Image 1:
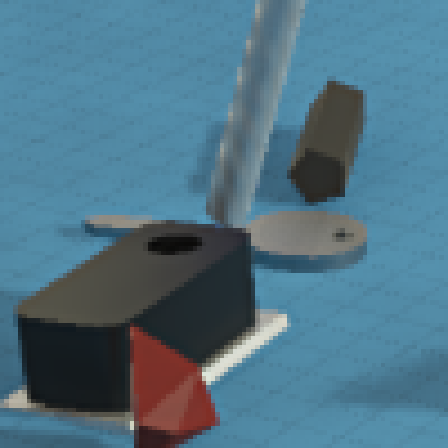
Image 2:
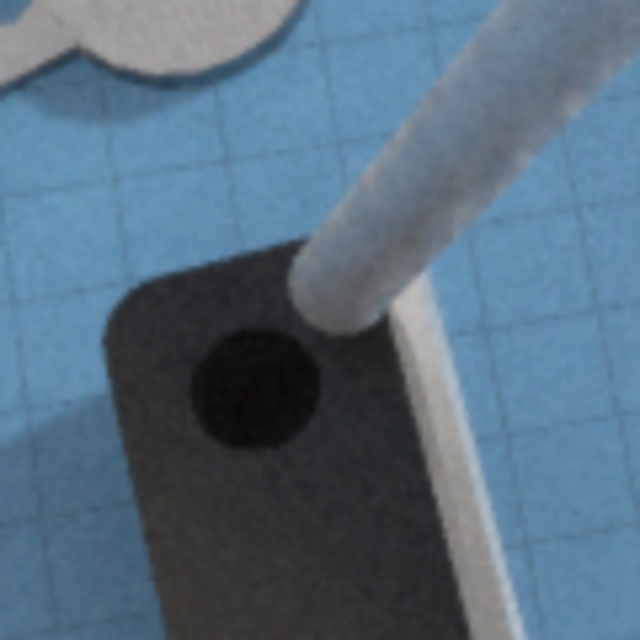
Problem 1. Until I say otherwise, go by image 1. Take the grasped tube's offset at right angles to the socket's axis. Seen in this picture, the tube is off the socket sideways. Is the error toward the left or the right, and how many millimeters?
Toward the right, 9 mm
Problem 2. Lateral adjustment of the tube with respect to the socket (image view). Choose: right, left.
Left
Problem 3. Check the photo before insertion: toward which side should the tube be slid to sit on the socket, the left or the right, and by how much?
The left, 9 mm
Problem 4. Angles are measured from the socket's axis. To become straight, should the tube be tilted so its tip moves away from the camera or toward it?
It should be tilted so its tip moves toward the camera.
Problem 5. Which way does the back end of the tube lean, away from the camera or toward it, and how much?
Toward the camera, 20 degrees.
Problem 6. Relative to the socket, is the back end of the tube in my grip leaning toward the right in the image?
Yes
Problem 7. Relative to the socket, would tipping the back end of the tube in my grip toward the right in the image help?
No
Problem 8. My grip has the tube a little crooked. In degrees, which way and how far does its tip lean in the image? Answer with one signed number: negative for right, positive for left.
16°
